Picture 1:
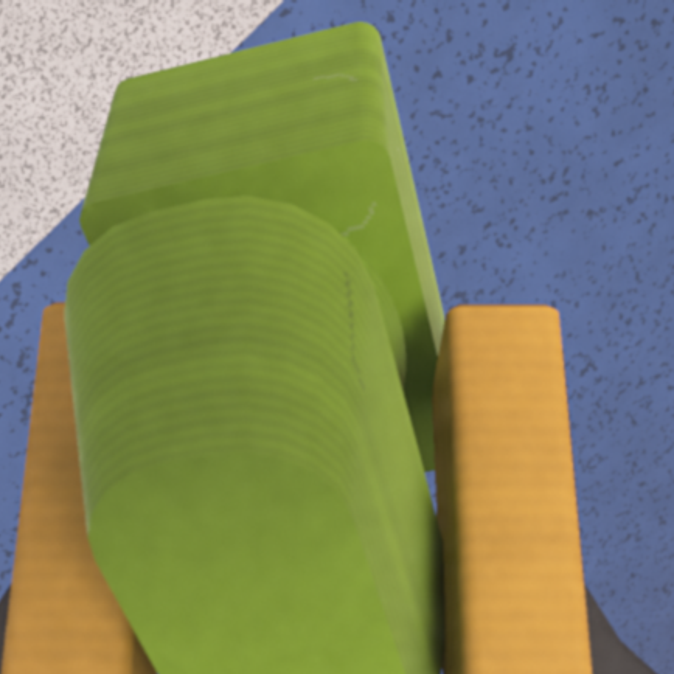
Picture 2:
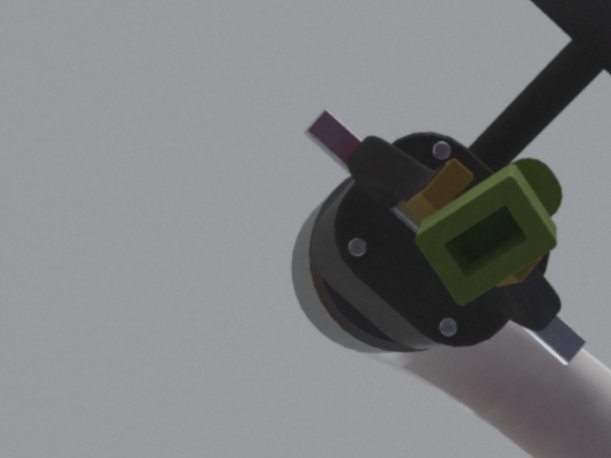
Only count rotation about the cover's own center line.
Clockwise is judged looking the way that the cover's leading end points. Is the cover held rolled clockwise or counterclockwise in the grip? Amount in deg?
counterclockwise, 15 degrees
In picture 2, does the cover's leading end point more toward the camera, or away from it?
toward
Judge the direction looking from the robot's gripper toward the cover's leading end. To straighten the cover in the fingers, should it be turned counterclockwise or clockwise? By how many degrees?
clockwise, 15 degrees
